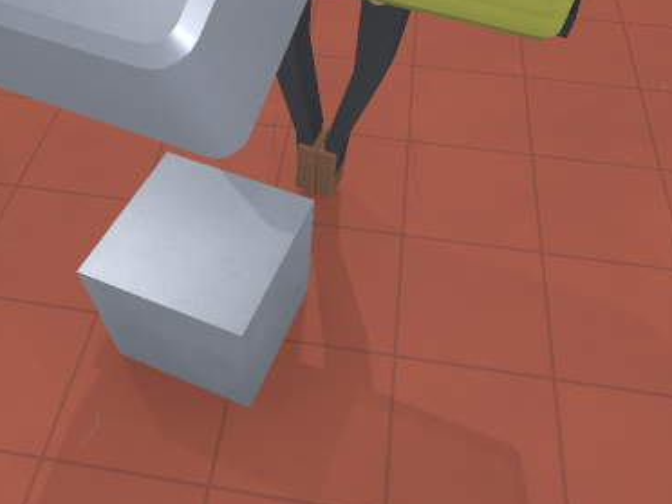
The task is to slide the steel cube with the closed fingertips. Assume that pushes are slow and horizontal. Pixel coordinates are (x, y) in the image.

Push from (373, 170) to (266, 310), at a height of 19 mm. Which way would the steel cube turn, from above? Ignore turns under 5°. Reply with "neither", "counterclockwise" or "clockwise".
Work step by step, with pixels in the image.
In the image, it goes mostly down.
The center of mass is at (209, 282). Projected to the push's height, it's at (211, 291).
The push's line passes right of the center of mass.
Pushing down, right of the center of mass, turns it clockwise.
Answer: clockwise
